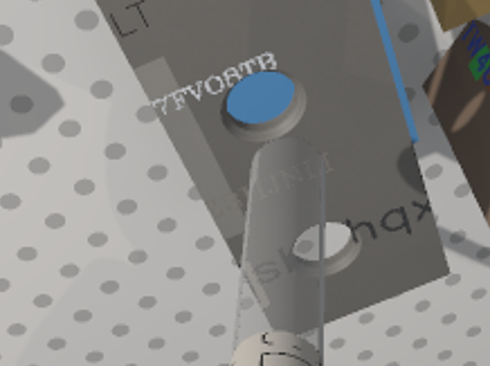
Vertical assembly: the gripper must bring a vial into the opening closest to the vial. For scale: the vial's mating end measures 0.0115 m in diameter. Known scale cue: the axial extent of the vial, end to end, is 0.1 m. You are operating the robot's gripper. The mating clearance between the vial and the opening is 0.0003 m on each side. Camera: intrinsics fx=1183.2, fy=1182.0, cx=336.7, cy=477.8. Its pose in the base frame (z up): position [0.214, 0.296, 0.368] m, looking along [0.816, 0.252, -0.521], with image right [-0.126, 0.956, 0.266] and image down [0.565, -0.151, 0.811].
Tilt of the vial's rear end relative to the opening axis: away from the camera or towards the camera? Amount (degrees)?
Towards, 17°

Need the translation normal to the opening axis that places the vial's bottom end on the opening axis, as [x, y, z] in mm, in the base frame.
[3.9, 1.0, 0.0]

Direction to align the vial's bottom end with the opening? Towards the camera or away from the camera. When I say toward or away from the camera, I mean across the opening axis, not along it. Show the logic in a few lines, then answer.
Tip at (288, 168), opening at (263, 106)
Gap along the axis ≈ 19.5 mm
Pushed straight in, it lands at (259, 87)
Its miss has a component of 19.4 px towards the camera
Scale that way ≈ 4.85 px/mm
Offset = 19.4 / 4.85 = 4.0 mm
Answer: Away

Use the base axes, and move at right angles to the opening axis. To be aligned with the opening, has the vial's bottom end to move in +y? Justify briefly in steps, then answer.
Move right ≈ -0.4 mm, along [-0.35, 0.94, 0.00]
Move away from the camera ≈ 4.0 mm, along [0.94, 0.35, 0.00]
y: -0.4 × 0.94 + 4.0 × 0.35 = 1.0 mm
Answer: Yes

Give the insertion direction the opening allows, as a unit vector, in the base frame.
[0.00, 0.00, -1.00]

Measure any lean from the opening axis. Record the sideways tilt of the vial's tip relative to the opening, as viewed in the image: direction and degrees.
Right, 12°

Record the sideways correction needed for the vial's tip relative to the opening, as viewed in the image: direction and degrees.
Left, 12°
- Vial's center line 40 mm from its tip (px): (279, 323)
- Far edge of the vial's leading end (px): (297, 197)
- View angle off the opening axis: 41°
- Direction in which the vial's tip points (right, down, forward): [0.00, -0.69, 0.72]
